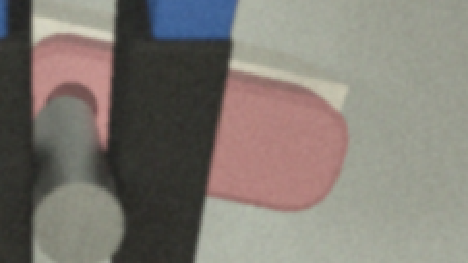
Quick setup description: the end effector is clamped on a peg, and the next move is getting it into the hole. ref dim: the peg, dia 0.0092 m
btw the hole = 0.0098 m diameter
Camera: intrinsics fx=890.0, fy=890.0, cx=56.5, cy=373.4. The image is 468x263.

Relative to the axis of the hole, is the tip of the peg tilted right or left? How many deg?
Left, 4°

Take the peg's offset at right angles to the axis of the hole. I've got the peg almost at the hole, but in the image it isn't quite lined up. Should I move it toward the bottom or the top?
bottom

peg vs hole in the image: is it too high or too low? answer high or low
high

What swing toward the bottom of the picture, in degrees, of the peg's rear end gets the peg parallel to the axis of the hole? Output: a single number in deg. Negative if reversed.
-3

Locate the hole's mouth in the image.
[71, 109]

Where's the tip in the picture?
[65, 129]

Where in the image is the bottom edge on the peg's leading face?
[65, 161]

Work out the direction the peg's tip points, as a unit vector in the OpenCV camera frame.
[-0.02, -0.48, 0.87]

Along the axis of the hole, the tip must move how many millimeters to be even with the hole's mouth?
Unclear when looking along the axis: roughly 23 to 40 mm. A side view would settle it.

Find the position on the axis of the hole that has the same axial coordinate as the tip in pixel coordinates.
[65, 153]

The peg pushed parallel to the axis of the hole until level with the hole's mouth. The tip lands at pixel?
[71, 90]

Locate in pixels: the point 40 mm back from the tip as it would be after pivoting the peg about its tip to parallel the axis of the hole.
[53, 206]
